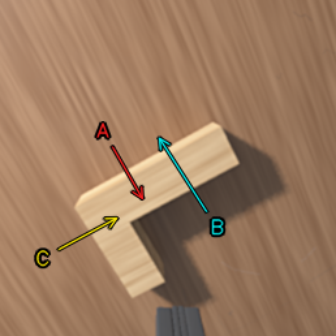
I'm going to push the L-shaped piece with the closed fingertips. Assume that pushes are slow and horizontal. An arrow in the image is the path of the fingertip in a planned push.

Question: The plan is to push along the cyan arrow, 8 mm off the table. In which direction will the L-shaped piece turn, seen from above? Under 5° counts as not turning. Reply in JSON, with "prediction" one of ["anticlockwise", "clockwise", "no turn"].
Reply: {"prediction": "anticlockwise"}
